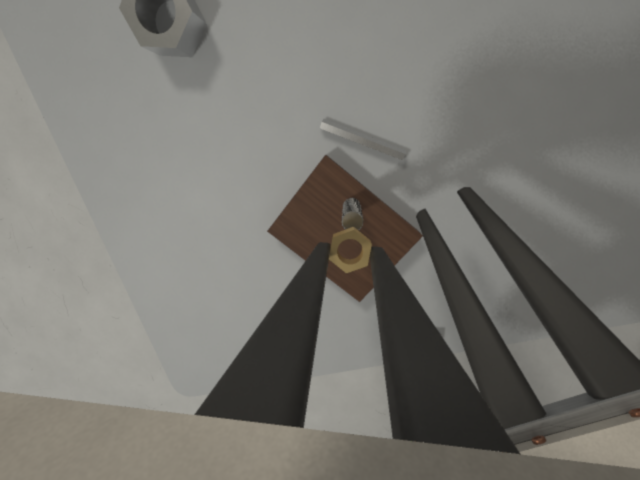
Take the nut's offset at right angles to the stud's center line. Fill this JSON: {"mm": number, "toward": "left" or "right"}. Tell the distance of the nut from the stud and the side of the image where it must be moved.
{"mm": 1.9, "toward": "right"}
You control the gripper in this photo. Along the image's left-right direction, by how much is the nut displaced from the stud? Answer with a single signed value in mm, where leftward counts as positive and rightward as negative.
+1.9 mm
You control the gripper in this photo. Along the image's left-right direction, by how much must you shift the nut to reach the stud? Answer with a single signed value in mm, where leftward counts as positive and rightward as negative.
-1.9 mm
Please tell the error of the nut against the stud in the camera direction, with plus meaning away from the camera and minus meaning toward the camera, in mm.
+11.3 mm
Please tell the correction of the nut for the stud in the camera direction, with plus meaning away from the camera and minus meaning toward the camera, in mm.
-11.3 mm
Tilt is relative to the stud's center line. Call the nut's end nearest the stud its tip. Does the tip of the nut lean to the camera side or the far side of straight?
It leans to the far side, by 6°.
